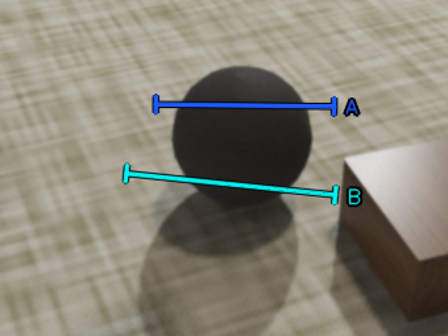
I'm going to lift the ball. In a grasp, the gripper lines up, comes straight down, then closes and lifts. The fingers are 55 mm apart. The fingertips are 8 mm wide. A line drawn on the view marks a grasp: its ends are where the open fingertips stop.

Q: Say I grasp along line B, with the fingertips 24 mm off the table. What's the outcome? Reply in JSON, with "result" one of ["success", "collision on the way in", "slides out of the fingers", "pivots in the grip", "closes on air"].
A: {"result": "closes on air"}
